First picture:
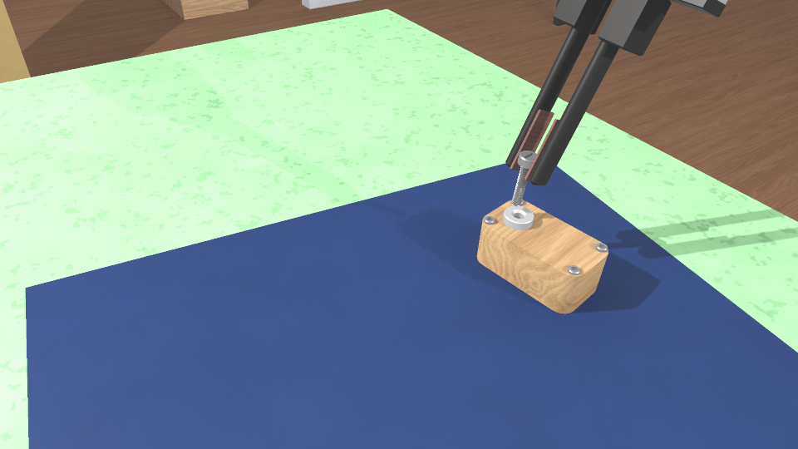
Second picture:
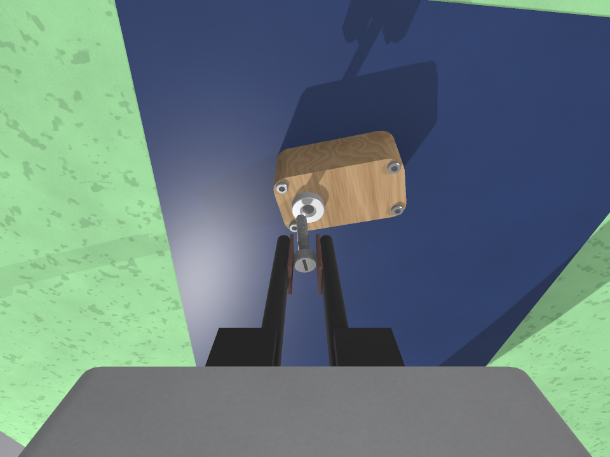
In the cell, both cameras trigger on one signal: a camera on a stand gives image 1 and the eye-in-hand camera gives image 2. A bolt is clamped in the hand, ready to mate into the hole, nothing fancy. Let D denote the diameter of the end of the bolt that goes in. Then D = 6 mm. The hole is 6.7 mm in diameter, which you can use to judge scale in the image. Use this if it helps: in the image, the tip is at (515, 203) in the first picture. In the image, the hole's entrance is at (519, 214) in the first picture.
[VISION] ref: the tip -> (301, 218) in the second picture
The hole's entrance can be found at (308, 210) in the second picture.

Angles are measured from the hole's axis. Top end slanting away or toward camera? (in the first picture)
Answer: toward
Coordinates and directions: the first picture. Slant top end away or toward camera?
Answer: away
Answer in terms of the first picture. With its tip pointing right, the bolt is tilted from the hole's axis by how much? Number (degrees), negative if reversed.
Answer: -3
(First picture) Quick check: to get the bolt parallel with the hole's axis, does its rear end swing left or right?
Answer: left
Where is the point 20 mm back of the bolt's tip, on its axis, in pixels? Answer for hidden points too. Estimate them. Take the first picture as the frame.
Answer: (523, 177)
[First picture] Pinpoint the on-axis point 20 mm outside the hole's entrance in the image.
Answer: (524, 187)
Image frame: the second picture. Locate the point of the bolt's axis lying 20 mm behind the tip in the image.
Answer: (303, 243)
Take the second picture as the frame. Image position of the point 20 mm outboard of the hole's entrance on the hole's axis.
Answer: (308, 235)
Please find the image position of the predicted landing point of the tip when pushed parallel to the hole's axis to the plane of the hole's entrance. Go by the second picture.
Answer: (301, 211)
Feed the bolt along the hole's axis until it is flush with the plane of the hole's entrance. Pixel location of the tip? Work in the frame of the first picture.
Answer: (514, 211)
